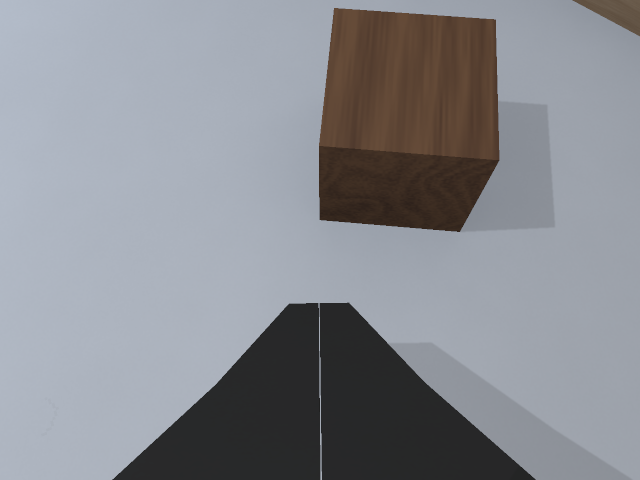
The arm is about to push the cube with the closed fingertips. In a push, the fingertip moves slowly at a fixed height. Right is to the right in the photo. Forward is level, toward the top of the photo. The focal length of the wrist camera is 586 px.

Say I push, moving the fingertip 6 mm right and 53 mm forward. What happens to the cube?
It slides, and turns clockwise by about 15° (seen from above).

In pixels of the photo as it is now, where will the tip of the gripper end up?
(341, 119)

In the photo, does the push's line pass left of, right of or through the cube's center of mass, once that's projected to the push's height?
Left of it
